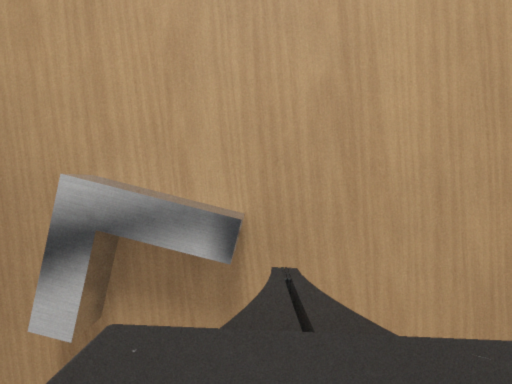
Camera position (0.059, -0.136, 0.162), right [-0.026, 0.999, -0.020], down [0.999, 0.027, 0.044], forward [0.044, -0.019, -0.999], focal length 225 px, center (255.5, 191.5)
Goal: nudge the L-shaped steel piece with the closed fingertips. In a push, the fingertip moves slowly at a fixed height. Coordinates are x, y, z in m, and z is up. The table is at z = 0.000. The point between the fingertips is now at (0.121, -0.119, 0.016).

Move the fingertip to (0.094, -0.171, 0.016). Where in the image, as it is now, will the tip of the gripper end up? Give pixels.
(206, 233)

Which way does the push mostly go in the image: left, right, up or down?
left

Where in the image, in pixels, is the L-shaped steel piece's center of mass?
(125, 238)

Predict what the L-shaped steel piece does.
It slides, and turns counterclockwise by about 10° (seen from above).

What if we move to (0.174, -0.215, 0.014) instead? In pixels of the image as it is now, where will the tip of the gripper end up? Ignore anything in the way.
(141, 344)

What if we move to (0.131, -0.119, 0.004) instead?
(281, 282)
